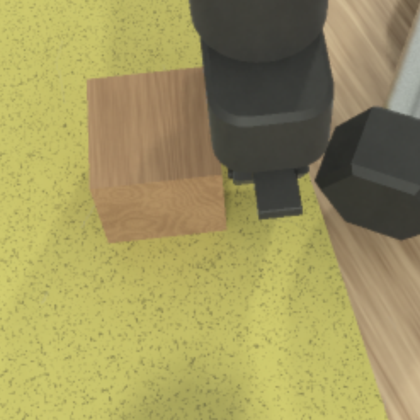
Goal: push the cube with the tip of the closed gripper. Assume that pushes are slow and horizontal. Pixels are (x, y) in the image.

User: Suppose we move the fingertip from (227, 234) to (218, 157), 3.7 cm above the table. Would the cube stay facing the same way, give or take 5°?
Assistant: No
